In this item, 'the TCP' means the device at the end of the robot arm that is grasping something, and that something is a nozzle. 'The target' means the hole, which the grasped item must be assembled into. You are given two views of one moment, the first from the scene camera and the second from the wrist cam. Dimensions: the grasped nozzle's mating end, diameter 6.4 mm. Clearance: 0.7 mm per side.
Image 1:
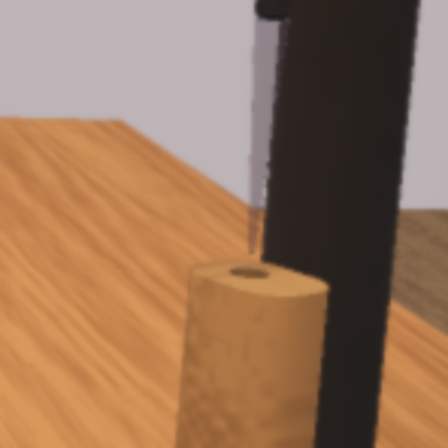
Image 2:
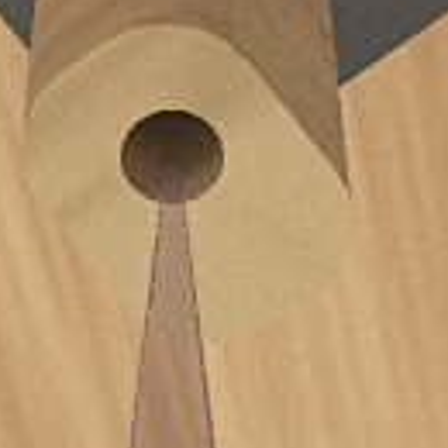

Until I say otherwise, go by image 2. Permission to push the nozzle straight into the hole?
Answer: Yes. It's lined up and straight, so slide it straight in.
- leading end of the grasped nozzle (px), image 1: (251, 252)
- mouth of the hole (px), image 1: (249, 273)
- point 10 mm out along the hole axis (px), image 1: (254, 221)
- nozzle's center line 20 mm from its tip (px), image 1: (260, 148)
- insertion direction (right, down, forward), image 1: [-0.07, 0.99, 0.15]
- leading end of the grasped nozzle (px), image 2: (172, 175)
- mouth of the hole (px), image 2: (172, 157)
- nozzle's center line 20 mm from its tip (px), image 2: (172, 314)
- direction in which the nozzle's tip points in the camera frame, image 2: [0.00, -0.64, 0.77]
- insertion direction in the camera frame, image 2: [0.00, -0.64, 0.77]
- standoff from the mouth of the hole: 3.8 mm
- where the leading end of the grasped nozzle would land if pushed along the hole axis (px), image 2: (172, 151)
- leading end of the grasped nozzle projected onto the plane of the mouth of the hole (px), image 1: (249, 272)
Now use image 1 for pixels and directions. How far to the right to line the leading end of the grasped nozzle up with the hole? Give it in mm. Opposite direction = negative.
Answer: 0.1
